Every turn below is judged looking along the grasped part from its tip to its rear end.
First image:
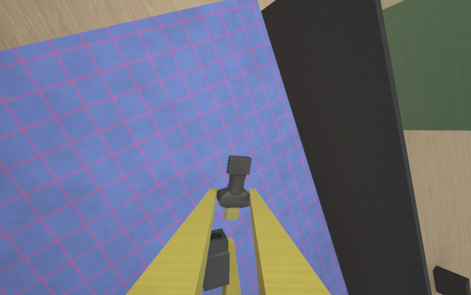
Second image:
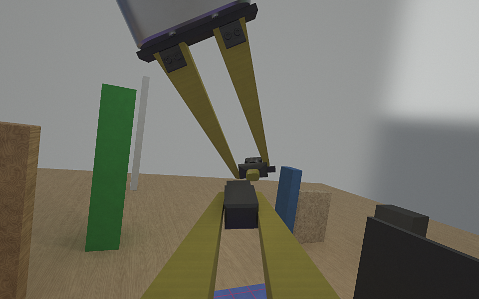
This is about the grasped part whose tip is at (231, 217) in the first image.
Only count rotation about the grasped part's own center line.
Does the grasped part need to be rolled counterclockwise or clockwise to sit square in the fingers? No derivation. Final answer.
counterclockwise
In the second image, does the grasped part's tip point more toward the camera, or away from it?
toward
